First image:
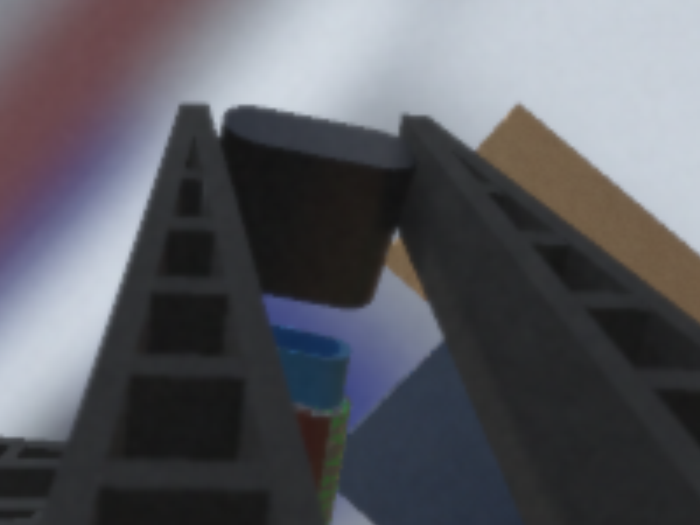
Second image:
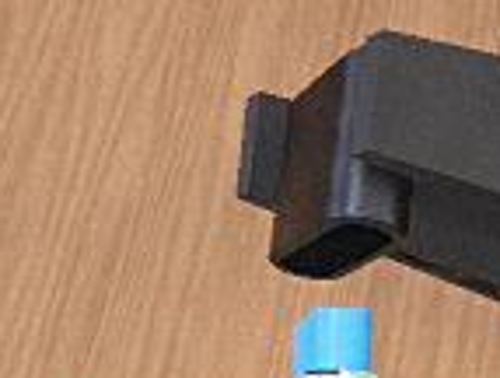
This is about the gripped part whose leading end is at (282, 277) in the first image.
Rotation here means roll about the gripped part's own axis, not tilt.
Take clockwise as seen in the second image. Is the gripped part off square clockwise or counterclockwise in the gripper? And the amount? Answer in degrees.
counterclockwise, 5.4°
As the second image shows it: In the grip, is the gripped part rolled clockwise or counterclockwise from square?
counterclockwise
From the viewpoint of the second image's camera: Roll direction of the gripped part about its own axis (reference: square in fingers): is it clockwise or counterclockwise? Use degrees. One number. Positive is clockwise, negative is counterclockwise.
-5.4
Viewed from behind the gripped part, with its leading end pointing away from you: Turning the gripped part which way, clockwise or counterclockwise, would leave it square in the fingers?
counterclockwise
